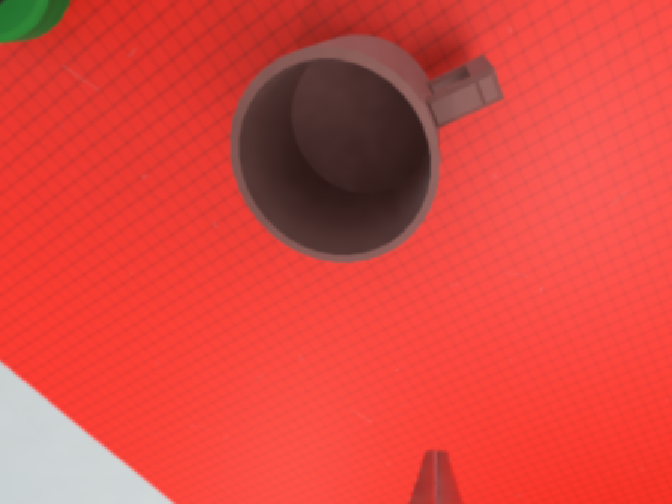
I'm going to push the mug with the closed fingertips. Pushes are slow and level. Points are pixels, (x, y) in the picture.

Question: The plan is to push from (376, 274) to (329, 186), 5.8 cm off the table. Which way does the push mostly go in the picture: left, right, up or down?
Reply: up

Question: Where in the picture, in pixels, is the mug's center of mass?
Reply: (364, 132)

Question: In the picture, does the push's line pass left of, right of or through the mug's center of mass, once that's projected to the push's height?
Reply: Left of it

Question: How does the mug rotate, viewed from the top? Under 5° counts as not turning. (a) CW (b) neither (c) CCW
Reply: a
